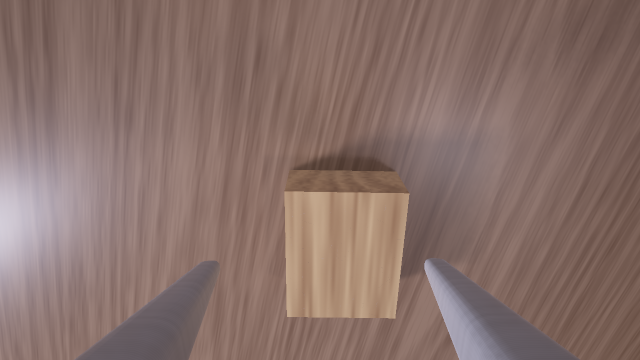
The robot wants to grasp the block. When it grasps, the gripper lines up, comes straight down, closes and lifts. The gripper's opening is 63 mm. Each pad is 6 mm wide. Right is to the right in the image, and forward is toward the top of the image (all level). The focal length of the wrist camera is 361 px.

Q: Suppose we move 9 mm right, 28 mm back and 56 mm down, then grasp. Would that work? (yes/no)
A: yes

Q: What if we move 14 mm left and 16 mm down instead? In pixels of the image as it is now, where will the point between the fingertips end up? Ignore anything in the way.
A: (280, 240)

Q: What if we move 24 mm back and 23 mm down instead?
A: (321, 284)

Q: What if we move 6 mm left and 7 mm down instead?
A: (304, 254)
